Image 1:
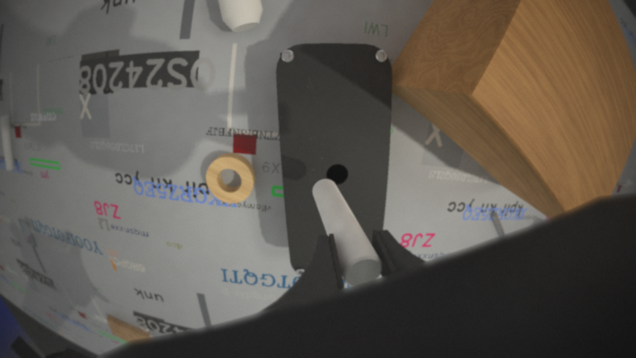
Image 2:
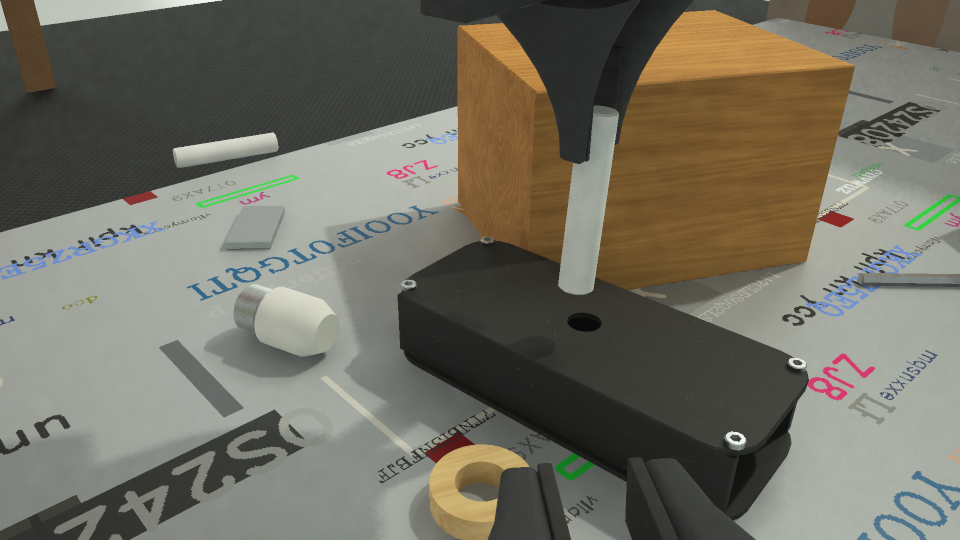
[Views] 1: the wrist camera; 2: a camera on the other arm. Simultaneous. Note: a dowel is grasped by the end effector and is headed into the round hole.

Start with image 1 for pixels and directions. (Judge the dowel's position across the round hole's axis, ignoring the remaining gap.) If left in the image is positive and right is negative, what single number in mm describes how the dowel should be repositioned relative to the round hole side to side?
-7.5 mm

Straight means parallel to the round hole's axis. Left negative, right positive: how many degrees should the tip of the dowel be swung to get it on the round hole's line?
6°

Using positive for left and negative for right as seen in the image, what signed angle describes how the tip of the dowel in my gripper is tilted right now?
6°
